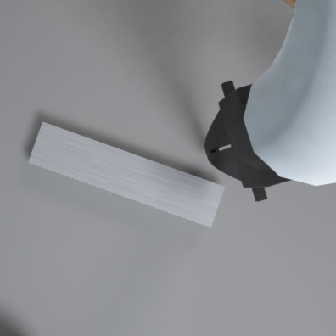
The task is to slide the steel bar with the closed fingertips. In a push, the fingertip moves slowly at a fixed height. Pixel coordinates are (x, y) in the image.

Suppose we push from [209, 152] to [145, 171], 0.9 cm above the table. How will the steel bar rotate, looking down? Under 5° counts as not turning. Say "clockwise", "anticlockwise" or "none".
clockwise
